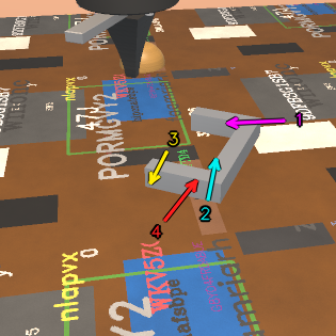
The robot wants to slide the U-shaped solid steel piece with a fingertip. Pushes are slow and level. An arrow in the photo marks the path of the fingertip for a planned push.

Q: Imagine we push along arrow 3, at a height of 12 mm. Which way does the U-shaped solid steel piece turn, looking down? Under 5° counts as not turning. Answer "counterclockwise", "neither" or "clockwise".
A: counterclockwise

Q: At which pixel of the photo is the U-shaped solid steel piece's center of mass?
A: (218, 152)
